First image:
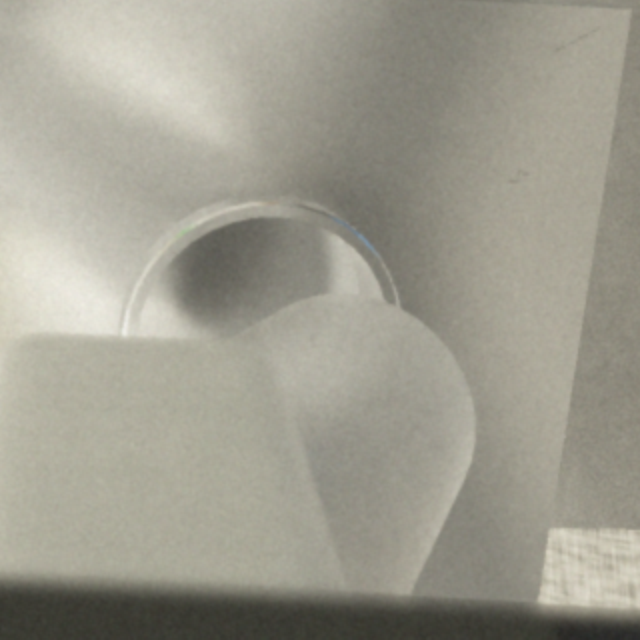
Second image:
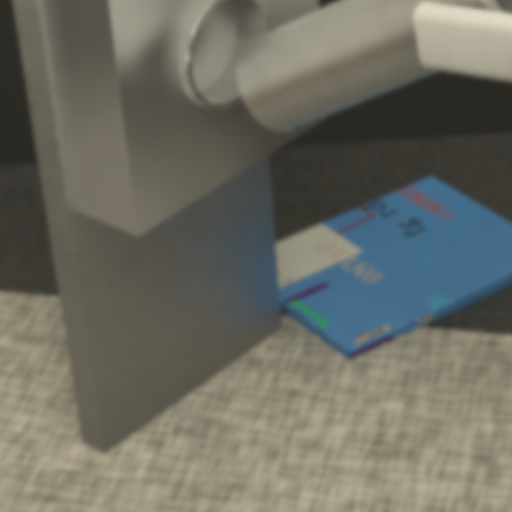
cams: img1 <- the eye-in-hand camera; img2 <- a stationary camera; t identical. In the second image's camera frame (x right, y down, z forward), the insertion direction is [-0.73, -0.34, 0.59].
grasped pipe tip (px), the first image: (348, 415)
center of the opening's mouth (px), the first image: (263, 338)
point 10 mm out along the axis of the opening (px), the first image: (281, 367)
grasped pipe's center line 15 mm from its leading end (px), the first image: (321, 443)
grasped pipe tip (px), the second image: (271, 85)
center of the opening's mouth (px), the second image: (229, 49)
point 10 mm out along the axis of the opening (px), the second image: (252, 56)
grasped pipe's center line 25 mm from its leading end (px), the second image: (326, 61)
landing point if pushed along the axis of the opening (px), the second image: (227, 70)
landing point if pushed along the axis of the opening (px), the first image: (306, 354)
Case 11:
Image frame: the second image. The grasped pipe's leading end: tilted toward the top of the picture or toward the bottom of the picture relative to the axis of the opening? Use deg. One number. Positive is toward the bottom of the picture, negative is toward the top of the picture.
30.1
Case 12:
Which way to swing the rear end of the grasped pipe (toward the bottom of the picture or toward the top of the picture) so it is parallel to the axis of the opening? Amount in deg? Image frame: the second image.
30.1 degrees down
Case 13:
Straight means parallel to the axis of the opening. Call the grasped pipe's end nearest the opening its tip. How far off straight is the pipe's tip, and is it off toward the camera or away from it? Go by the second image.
11.0°, away from the camera
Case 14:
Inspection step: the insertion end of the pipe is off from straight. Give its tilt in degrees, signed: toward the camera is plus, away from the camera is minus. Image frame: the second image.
-11.0°
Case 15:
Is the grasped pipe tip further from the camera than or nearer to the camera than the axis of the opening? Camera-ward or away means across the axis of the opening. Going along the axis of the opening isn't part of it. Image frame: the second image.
further
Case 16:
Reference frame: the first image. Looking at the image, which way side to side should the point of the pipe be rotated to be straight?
Left
